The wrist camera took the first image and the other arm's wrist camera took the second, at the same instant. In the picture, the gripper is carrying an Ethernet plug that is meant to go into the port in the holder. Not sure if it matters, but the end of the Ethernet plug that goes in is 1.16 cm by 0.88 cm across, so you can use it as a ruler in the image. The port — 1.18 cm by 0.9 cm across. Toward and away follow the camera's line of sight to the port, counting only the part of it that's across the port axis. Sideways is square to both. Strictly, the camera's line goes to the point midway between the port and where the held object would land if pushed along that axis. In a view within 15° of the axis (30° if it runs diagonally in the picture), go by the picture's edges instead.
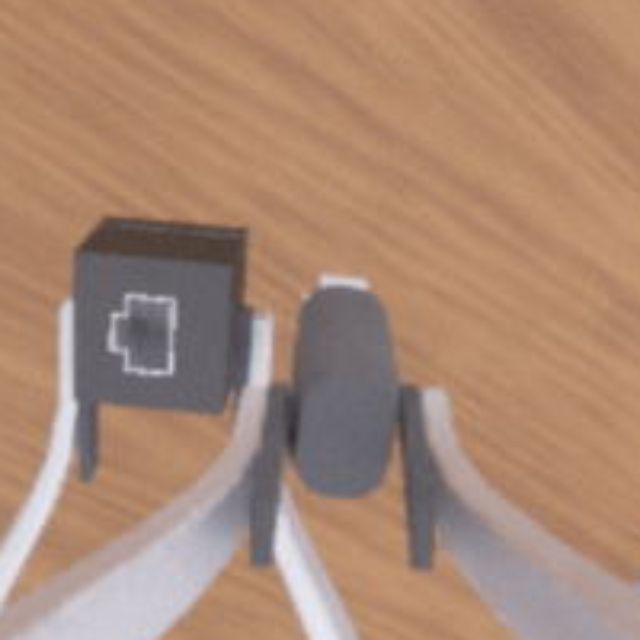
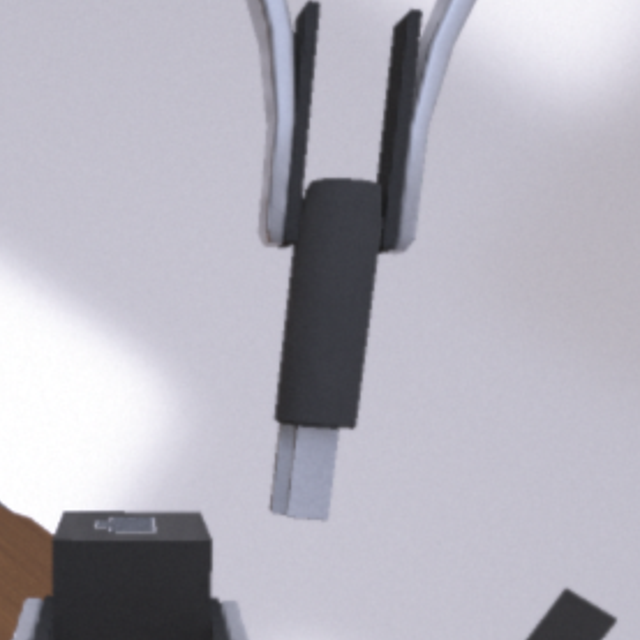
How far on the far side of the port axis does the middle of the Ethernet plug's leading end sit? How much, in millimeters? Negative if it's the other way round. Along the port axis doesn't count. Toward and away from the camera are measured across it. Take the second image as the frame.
9
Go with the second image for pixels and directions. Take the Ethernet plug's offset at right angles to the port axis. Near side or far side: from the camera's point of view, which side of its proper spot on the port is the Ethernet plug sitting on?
Far side
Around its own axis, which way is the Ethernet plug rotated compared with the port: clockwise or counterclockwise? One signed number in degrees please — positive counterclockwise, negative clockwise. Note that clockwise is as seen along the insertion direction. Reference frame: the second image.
-3
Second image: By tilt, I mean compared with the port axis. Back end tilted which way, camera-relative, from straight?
Away from the camera.
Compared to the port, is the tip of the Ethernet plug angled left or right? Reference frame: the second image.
Left.
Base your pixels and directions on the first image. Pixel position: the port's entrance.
[149, 335]
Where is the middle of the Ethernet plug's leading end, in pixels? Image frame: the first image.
[338, 314]
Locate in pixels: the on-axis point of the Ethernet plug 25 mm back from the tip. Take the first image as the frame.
[341, 365]
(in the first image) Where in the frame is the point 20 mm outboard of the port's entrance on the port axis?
[121, 382]
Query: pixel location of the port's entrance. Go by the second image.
[131, 524]
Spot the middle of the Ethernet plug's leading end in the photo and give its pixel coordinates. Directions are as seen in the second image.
[303, 515]
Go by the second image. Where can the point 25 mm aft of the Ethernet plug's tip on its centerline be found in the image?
[321, 363]
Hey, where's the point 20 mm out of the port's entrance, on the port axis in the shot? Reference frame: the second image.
[133, 400]
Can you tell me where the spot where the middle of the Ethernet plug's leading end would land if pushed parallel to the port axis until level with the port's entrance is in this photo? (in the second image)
[302, 518]
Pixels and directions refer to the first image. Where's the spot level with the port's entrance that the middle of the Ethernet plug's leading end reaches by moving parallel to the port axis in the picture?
[338, 313]
